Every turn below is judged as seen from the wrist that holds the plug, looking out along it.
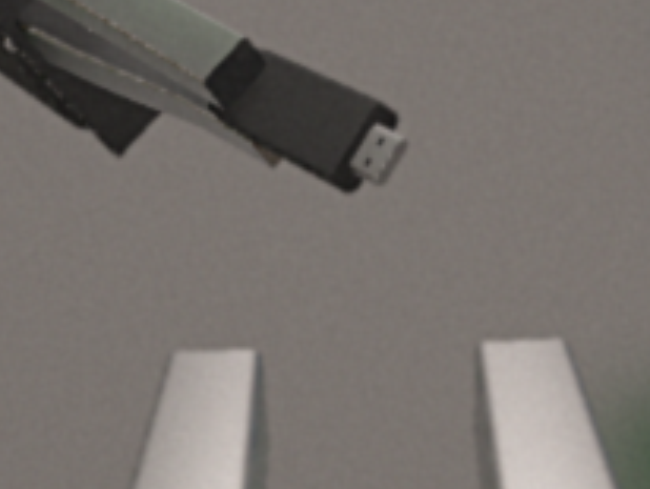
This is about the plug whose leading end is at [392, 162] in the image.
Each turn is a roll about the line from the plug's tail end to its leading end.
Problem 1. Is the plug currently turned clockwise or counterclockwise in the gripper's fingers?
Clockwise
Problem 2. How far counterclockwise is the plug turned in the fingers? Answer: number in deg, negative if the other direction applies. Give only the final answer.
-13.4
